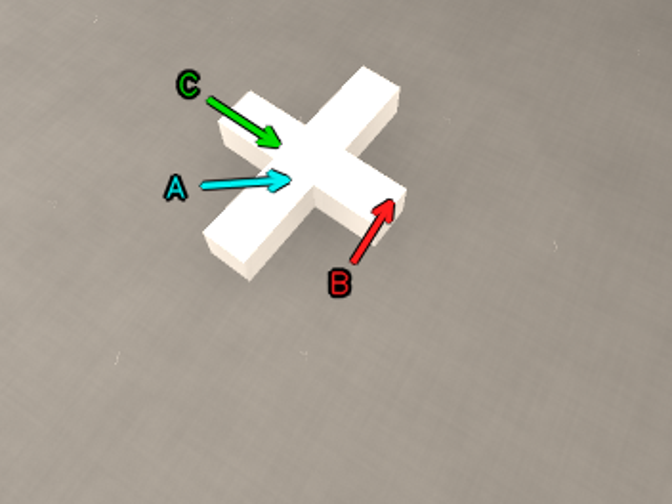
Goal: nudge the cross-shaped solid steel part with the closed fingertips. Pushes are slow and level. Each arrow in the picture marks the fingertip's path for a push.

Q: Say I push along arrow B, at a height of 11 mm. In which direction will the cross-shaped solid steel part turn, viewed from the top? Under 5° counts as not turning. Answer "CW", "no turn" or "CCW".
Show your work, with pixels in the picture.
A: The push goes from (353, 261) to (390, 203).
In the picture, it goes mostly up.
The center of mass is at (310, 165).
The push's line passes right of the center of mass.
Pushing up, right of the center of mass, turns it counterclockwise.
Answer: CCW
